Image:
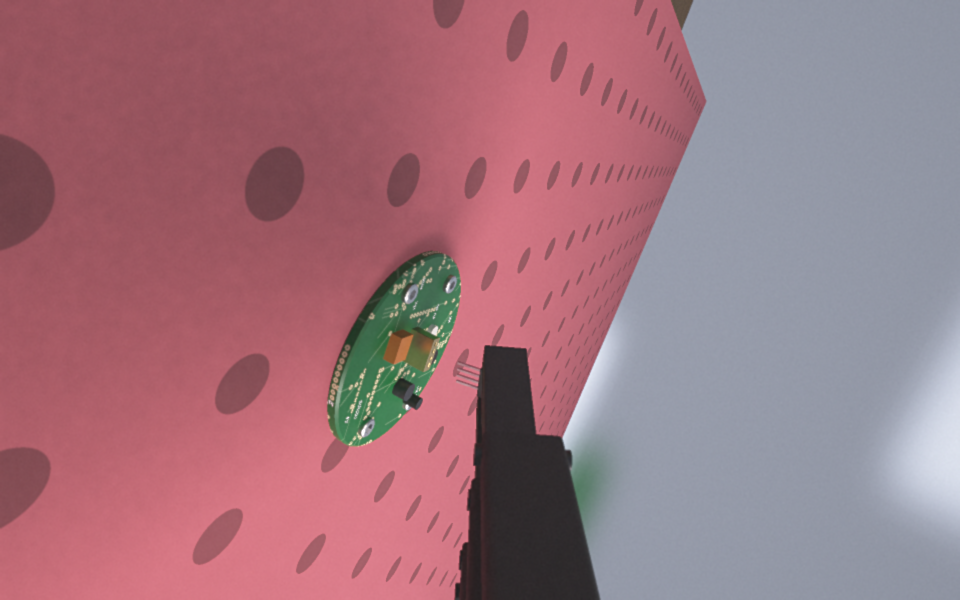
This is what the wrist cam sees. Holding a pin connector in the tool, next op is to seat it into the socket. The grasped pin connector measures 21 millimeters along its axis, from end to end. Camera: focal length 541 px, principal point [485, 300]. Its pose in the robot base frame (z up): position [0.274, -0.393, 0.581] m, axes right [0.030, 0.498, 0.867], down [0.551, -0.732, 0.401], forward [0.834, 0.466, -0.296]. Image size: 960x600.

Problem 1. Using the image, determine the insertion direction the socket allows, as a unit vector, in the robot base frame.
[0.00, 0.00, -1.00]
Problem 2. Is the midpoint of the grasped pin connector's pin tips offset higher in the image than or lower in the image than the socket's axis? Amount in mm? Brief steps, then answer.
Tip at [457, 371], socket at [431, 354]
Gap along the axis ≈ 11.2 mm
Pushed straight in, it lands at [427, 356]
Its miss has a component of 3.2 px toward the bottom of the picture
Scale that way ≈ 3.12 px/mm
Offset = 3.2 / 3.12 = 1.0 mm
Answer: lower, 1.0 mm
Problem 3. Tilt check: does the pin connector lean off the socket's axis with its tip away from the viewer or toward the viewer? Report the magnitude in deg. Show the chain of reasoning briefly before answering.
Tip at [457, 371]
10 mm back along its center line: [486, 381]
If it were straight, that would be at [484, 386]
The difference has a component of 0.2 px away from the viewer
At about 0.75 px/mm, that's 0.2 / 0.75 = 0.3 mm
Its back end leans asin(0.3 / 10) = 2° that way, so its tip points toward the viewer
Answer: toward, 2°
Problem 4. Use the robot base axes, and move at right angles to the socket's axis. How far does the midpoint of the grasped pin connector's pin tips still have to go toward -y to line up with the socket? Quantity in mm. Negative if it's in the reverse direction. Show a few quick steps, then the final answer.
Move toward the bottom of the picture ≈ -1.0 mm, along [0.36, -0.93, 0.00]
Move away from the viewer ≈ 2.9 mm, along [0.93, 0.36, 0.00]
y: -1.0 × -0.93 + 2.9 × 0.36 = 2.0 mm
Answer: -2.0
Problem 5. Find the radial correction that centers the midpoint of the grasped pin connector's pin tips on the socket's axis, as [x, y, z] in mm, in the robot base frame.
[2.4, 2.0, 0.0]
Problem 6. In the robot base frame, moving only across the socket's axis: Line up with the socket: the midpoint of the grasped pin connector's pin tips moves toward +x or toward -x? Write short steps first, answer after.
Move toward the bottom of the picture ≈ -1.0 mm, along [0.36, -0.93, 0.00]
Move away from the viewer ≈ 2.9 mm, along [0.93, 0.36, 0.00]
x: -1.0 × 0.36 + 2.9 × 0.93 = 2.3 mm
Answer: +x
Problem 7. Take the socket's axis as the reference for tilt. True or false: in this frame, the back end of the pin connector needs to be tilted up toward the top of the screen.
False
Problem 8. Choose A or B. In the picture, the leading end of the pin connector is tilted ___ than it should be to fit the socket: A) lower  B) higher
A
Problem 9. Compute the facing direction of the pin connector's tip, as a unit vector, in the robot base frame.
[0.02, -0.14, -0.99]
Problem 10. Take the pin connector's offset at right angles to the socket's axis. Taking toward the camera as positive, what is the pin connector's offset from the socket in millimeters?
2.9 mm
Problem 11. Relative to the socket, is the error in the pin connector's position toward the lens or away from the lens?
Toward the lens
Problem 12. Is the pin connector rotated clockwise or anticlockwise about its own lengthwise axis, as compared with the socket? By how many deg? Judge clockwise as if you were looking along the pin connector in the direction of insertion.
anticlockwise, 21°
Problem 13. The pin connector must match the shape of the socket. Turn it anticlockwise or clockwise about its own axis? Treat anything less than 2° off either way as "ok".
clockwise
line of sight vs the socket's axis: 70°
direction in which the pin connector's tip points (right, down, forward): [-0.93, -0.28, 0.24]
